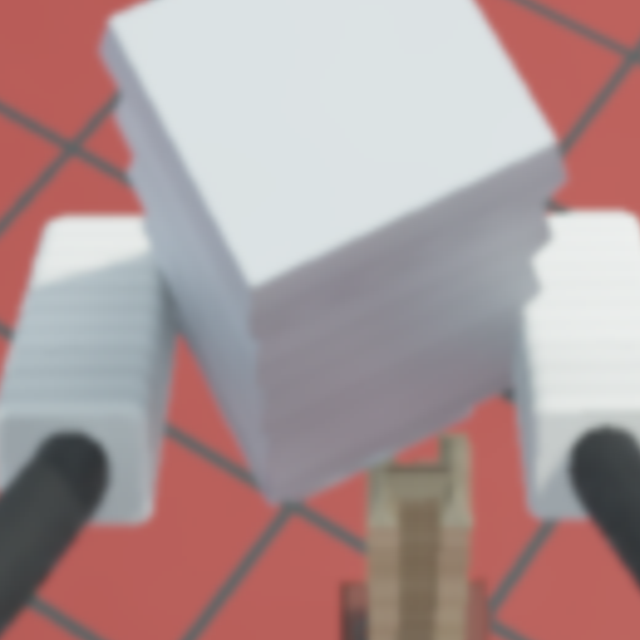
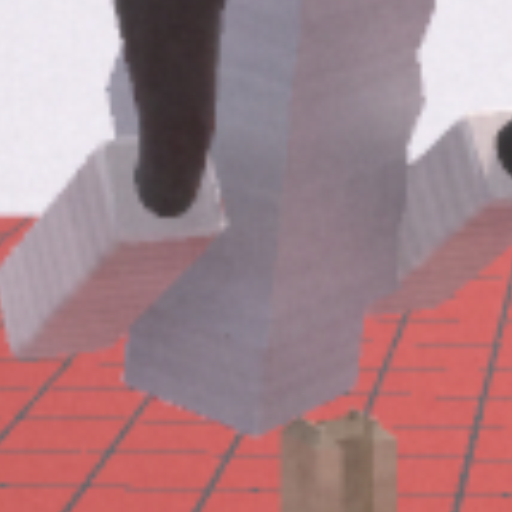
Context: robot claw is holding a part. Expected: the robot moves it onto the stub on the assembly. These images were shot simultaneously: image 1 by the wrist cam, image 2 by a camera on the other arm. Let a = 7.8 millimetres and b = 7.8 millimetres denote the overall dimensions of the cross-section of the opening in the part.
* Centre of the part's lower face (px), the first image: [337, 371]
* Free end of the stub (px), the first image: [418, 471]
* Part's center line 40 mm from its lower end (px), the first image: [331, 133]
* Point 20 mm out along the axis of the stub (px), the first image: [422, 320]
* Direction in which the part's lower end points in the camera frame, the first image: [-0.01, 0.37, 0.93]
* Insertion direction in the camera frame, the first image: [0.00, 0.55, 0.84]
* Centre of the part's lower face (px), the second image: [240, 386]
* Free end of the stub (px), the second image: [337, 418]
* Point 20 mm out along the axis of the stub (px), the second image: [337, 181]
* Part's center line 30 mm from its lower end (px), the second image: [273, 45]
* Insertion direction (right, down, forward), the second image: [-0.02, 0.99, 0.16]
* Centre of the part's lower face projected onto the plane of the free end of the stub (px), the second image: [241, 408]
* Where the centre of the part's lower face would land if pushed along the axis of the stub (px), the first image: [338, 385]

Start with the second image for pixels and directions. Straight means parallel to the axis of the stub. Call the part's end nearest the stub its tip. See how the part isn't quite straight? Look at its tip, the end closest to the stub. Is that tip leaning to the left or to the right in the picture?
Left

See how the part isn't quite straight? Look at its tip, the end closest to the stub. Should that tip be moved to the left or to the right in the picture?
Right

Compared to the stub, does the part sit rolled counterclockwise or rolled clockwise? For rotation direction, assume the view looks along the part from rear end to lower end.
Counterclockwise

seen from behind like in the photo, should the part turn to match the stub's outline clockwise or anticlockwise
clockwise

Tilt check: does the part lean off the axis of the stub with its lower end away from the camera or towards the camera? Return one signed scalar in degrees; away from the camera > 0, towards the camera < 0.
10

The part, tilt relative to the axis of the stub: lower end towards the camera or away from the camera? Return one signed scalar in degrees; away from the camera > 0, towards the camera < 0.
10

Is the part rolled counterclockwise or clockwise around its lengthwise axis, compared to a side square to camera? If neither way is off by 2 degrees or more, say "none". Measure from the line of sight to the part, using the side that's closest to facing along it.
Clockwise

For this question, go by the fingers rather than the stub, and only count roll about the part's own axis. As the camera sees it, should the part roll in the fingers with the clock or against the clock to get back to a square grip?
with the clock

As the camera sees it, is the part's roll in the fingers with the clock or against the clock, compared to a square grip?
against the clock

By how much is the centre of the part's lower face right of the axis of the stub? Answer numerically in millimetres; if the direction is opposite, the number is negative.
-8.1

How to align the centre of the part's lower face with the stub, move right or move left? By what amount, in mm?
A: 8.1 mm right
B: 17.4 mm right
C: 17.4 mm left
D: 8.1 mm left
A

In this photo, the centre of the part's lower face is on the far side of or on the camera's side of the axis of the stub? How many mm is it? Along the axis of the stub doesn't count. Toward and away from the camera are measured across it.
Far side, 3.7 mm

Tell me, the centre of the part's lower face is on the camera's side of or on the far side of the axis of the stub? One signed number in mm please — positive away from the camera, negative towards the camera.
3.7
